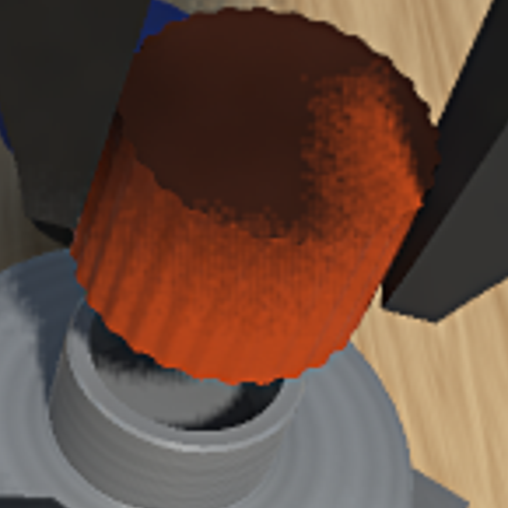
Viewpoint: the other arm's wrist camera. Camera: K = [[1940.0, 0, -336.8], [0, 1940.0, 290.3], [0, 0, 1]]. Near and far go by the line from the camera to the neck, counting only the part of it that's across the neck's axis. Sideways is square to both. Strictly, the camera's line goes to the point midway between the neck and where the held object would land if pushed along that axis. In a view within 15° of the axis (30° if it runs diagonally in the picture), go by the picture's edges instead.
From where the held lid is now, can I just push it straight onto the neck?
Yes. It's lined up and straight, so slide it straight on.
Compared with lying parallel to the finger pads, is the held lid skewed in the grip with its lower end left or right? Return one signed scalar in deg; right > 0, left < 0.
0
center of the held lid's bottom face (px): (217, 264)
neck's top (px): (186, 350)
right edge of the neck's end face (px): (300, 388)
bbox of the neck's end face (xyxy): [72, 261, 302, 445]
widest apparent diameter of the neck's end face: 235 px
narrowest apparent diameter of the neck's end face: 177 px
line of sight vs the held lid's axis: 41°
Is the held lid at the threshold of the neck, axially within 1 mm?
no
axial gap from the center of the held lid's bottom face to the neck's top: 15.9 mm
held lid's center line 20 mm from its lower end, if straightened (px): (261, 140)
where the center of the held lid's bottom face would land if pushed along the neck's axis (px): (186, 350)
